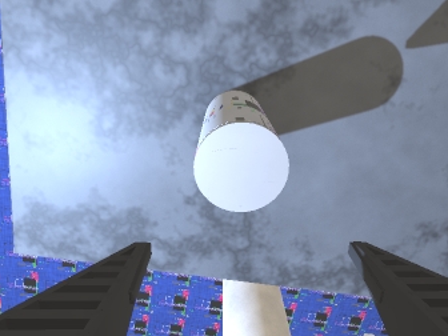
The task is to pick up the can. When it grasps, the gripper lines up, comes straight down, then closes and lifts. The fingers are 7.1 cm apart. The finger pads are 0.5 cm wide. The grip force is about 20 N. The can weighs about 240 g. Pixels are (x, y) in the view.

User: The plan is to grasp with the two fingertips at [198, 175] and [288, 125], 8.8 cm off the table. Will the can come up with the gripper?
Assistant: Yes
